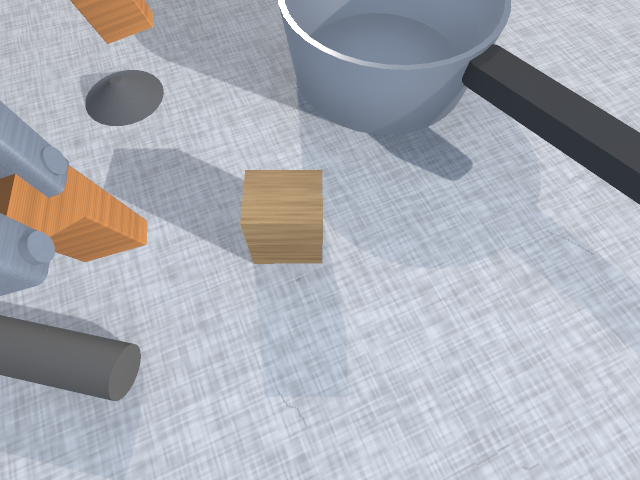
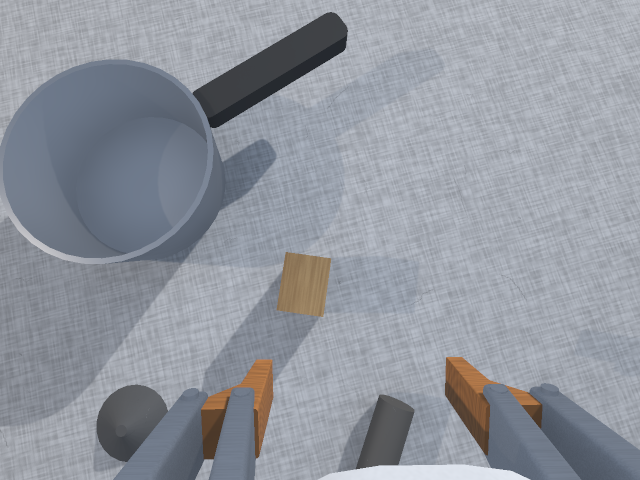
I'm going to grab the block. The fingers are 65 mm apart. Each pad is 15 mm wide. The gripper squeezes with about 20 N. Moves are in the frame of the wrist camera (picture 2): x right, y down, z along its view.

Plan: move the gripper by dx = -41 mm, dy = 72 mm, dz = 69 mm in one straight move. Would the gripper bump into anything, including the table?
No.

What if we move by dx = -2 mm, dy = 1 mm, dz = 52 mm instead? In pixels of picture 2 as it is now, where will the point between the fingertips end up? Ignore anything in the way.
[344, 338]

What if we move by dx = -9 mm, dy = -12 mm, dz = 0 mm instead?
[334, 344]
